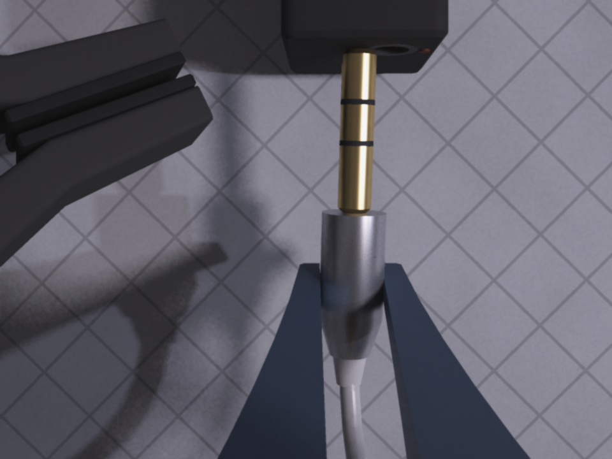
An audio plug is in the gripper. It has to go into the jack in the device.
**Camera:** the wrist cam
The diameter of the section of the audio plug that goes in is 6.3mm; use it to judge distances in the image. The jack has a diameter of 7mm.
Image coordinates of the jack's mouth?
[390, 50]
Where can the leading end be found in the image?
[359, 49]
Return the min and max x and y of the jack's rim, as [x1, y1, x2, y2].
[371, 46, 409, 53]
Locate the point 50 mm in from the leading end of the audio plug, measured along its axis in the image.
[350, 315]
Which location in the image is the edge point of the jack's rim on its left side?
[371, 50]
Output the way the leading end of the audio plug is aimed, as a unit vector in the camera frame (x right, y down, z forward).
[0.02, -0.99, -0.14]
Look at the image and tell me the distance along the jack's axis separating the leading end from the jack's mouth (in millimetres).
0 mm
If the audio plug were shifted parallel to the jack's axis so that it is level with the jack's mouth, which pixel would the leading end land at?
[359, 47]
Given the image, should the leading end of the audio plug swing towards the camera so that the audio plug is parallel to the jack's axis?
No
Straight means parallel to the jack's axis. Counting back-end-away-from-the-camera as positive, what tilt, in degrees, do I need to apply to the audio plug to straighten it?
-5 degrees
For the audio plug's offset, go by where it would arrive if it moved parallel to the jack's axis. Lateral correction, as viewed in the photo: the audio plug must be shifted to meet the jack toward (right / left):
Right
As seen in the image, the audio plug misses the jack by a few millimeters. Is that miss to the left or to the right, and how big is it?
To the left, 6 mm
